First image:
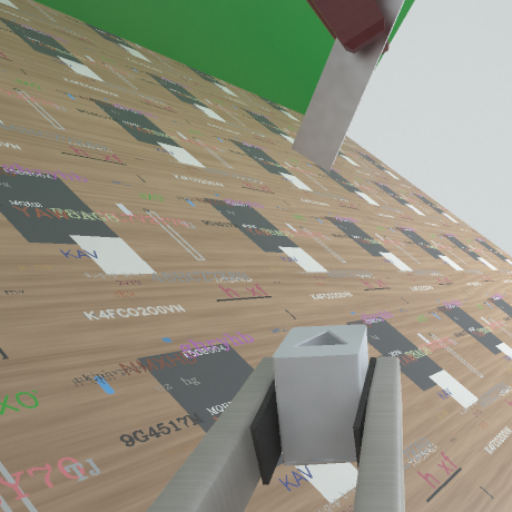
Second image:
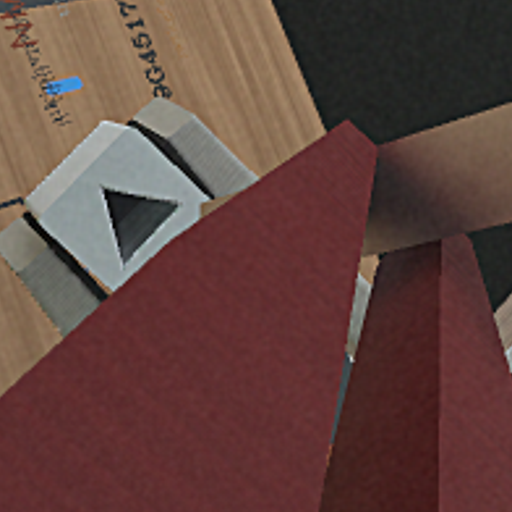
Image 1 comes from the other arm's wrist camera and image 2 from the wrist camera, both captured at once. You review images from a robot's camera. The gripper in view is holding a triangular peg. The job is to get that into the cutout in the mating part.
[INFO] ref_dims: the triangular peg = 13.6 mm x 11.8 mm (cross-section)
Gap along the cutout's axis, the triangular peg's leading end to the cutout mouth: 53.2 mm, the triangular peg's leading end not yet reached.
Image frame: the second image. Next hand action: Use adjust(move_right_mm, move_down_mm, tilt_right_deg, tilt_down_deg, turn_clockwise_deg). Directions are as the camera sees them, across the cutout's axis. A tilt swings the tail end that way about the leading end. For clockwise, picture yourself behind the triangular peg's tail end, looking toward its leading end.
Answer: adjust(-3.3, 0.9, -24, 15, -25)
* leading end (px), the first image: [318, 161]
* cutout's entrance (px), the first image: [322, 339]
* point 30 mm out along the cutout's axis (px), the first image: [315, 242]
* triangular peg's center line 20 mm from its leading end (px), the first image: [346, 94]
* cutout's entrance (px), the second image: [135, 219]
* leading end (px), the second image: [219, 253]
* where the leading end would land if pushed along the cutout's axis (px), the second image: [154, 214]
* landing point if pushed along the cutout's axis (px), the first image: [331, 341]
